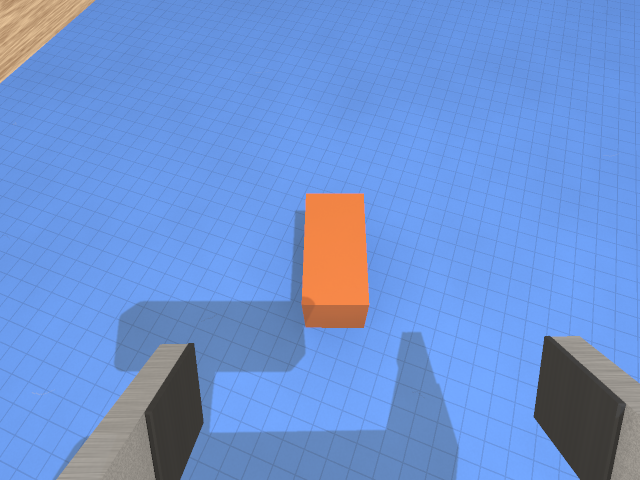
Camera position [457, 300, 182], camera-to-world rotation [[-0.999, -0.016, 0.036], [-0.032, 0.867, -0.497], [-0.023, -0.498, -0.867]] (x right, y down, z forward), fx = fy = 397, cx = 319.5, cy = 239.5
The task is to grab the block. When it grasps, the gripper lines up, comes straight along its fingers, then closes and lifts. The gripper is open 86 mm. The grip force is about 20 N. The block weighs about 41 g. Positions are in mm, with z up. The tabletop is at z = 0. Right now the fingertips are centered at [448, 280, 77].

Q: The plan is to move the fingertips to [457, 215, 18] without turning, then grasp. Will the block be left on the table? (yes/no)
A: no

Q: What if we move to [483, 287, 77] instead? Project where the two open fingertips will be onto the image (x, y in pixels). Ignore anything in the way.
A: [58, 409] and [403, 403]

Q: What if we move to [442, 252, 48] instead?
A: [254, 314] and [498, 309]

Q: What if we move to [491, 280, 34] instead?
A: [113, 402] and [357, 397]

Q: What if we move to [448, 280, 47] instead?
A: [226, 400] and [495, 395]

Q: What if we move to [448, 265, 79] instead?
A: [207, 323] and [527, 317]

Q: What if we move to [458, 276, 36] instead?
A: [207, 390] and [454, 386]

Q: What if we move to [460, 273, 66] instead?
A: [174, 362] and [474, 357]
